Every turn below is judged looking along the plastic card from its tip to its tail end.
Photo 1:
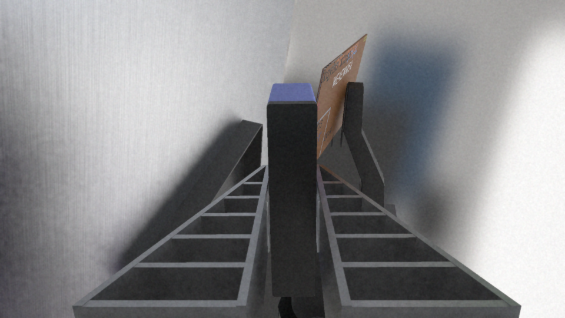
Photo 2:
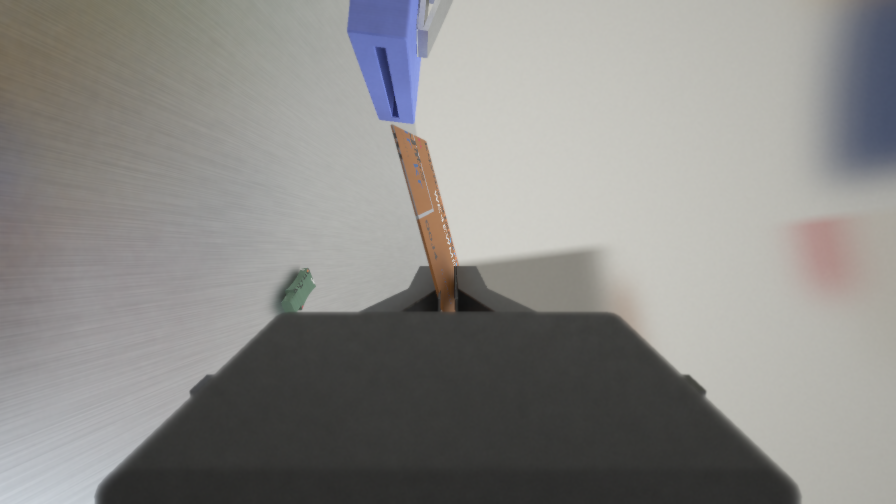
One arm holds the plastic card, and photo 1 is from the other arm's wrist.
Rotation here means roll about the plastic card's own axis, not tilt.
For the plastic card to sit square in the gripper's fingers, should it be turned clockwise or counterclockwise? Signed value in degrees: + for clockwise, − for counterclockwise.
-7.6
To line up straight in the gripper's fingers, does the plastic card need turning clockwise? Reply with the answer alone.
No
